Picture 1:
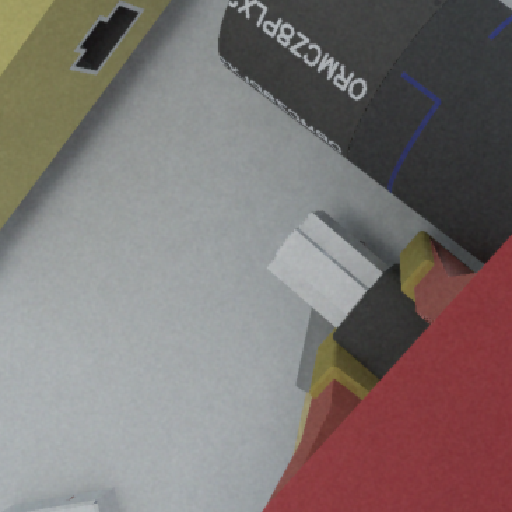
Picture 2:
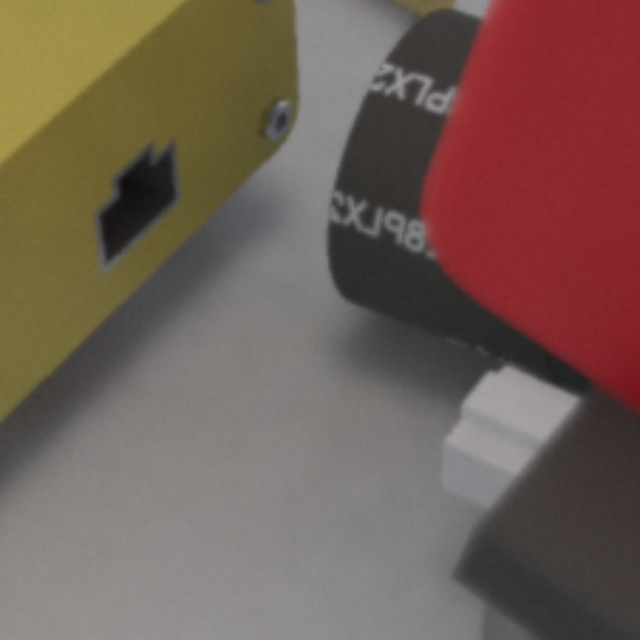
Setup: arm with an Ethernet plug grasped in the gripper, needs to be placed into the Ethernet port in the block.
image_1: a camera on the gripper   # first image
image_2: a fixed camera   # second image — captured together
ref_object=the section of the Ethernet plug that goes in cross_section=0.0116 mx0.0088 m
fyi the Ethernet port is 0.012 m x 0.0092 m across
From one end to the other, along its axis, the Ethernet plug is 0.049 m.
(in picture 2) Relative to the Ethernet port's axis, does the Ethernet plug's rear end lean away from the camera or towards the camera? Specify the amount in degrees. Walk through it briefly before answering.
If it were straight, the Ethernet plug would be seen about 70° from end-on
It's seen about 72° from end-on
Its rear end leans 72 - 70 = 2° away from the camera, so its tip points towards the camera
Final answer: Away, 2°
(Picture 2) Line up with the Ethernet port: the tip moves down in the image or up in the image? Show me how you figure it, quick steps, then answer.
Tip at (472, 425), Ethernet port at (138, 206)
Gap along the axis ≈ 42.9 mm
Pushed straight in, it lands at (114, 257)
Its miss has a component of 55.7 px down in the image
Scale that way ≈ 9.79 px/mm
Offset = 55.7 / 9.79 = 5.7 mm
Final answer: Up
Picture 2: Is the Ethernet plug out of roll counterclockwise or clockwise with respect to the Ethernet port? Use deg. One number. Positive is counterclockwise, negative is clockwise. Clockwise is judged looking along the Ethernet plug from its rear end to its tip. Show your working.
Across its tip, its midline runs from (441, 463) to (502, 387)
Matched to the Ethernet port, that would run from (441, 463) to (502, 387)
So it's rolled about 0°
Final answer: 0
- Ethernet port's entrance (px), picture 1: (107, 38)
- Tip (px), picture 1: (294, 237)
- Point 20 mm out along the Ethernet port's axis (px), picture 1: (198, 121)
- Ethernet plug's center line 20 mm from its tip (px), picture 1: (388, 318)
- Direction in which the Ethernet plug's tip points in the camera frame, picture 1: [-0.76, -0.65, 0.05]
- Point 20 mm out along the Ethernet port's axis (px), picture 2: (299, 280)
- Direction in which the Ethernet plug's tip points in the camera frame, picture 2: [-0.85, -0.41, 0.32]
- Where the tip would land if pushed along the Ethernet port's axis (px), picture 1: (102, 63)
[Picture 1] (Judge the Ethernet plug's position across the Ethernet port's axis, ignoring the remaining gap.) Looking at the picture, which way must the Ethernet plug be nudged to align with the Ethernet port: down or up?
Up
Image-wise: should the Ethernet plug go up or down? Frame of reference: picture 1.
Up
